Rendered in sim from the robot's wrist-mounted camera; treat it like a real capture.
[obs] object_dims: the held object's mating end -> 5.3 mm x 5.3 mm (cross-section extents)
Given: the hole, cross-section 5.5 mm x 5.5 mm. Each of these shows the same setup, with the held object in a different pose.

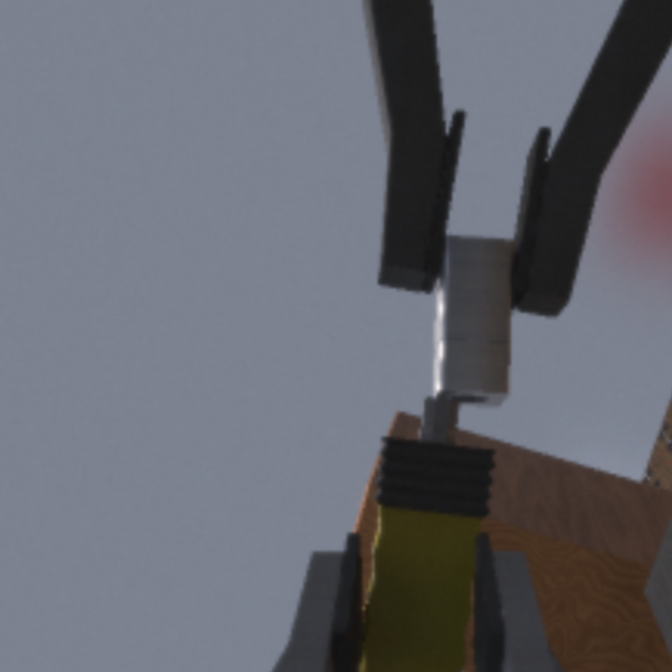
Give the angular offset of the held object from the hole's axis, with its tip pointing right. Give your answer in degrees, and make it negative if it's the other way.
5
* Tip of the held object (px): (442, 399)
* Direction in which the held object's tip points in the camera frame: [0.12, -0.99, -0.02]

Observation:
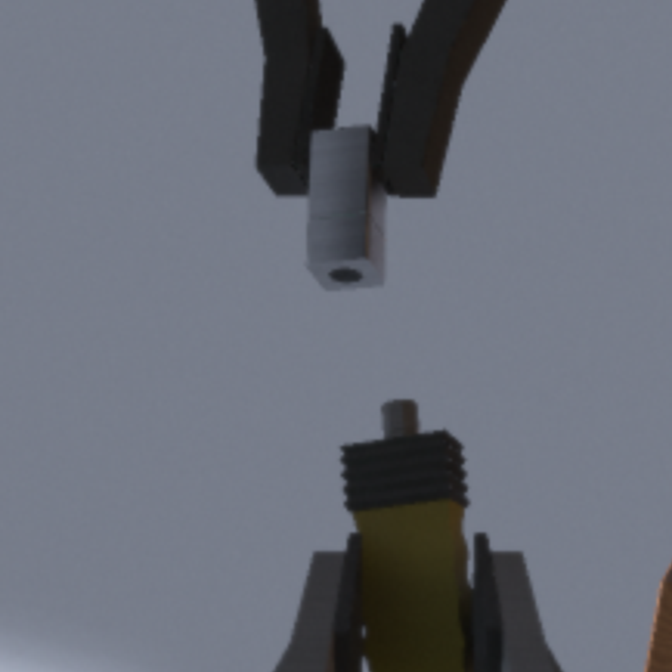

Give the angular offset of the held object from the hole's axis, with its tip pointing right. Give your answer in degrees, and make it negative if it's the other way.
-6
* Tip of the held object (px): (399, 403)
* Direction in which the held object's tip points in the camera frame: [-0.09, -0.98, 0.17]

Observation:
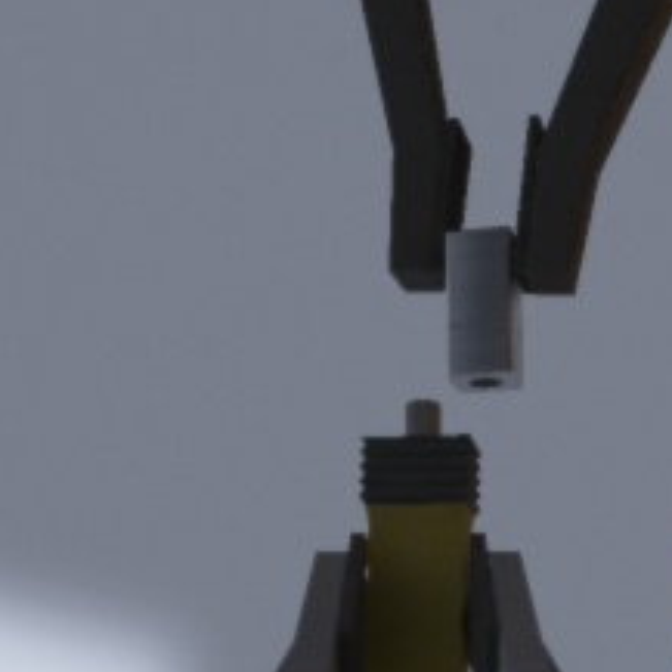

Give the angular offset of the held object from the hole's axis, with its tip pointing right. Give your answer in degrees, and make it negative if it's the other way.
1
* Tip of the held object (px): (423, 404)
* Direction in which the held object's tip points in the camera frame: [0.02, -0.98, 0.20]

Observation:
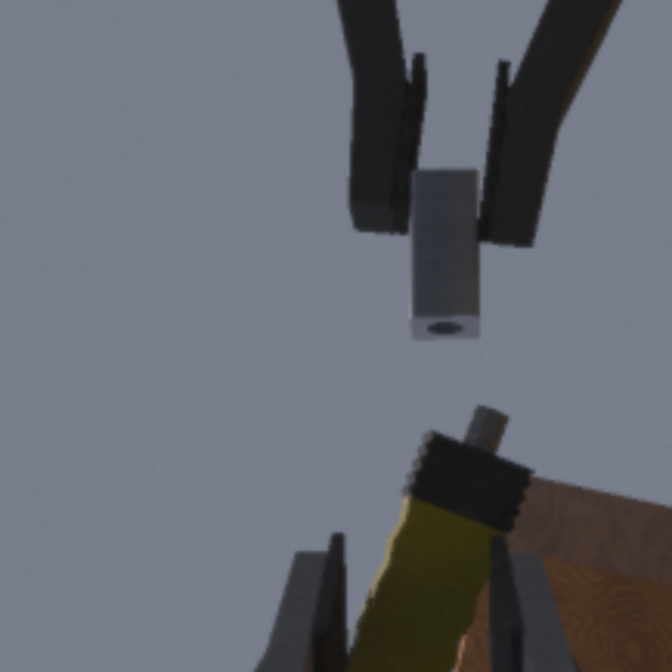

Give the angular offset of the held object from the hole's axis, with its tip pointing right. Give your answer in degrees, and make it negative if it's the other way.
21
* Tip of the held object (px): (492, 411)
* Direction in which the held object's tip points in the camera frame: [0.35, -0.93, 0.05]

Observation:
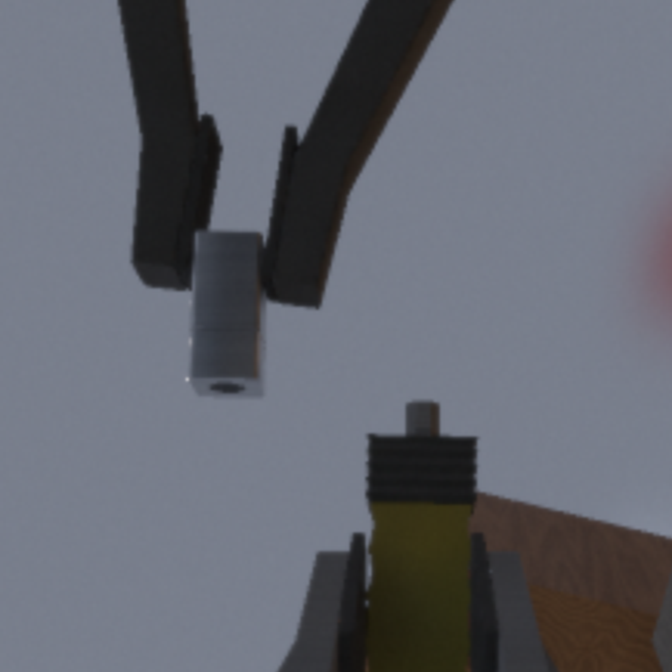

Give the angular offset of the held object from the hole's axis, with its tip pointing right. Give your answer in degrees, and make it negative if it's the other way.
1
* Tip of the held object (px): (423, 405)
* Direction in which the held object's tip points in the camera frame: [0.02, -0.98, 0.22]

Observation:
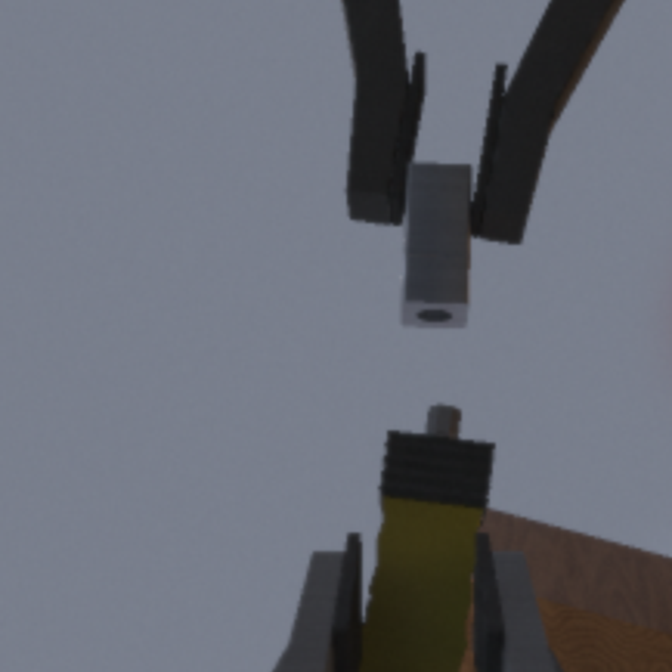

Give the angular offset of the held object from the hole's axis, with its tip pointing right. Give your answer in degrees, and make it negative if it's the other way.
5
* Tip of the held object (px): (445, 411)
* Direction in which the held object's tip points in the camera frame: [0.13, -0.95, 0.29]

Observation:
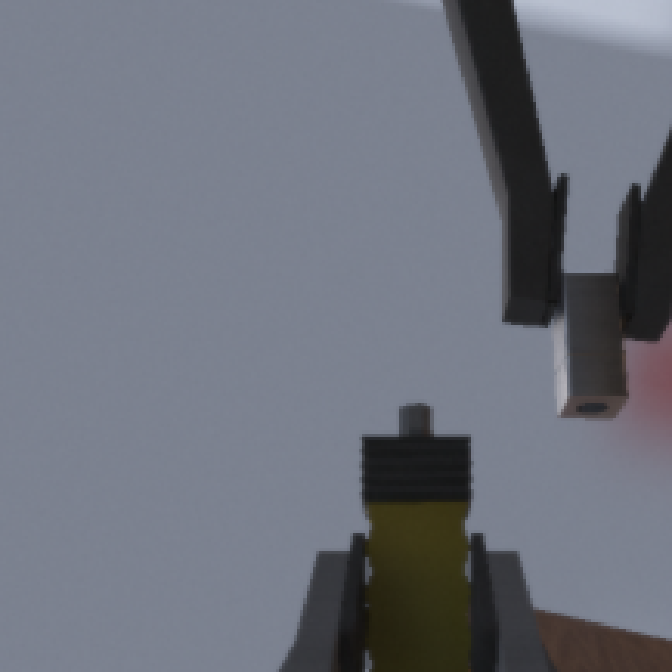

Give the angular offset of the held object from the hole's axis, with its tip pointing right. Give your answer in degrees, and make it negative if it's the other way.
0
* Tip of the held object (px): (415, 409)
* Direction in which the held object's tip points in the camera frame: [-0.01, -0.96, 0.29]

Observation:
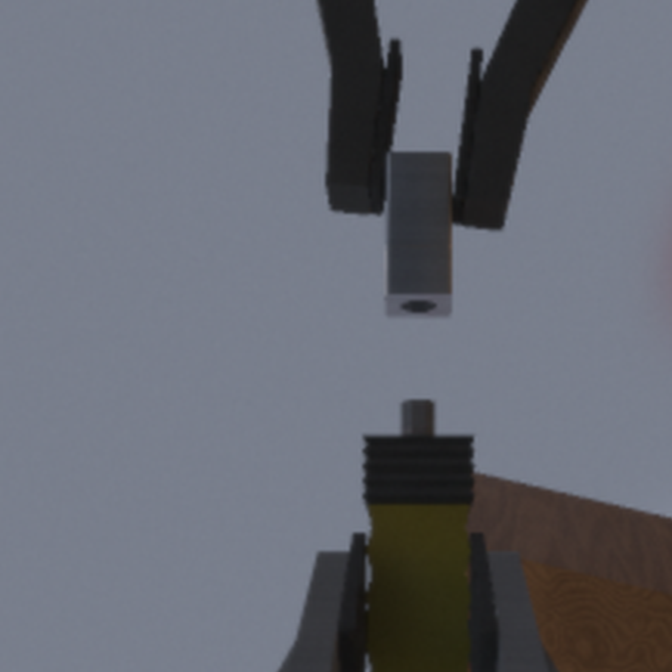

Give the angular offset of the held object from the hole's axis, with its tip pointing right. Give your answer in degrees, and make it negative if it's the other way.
0
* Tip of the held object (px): (418, 403)
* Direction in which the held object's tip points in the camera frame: [0.00, -0.98, 0.18]
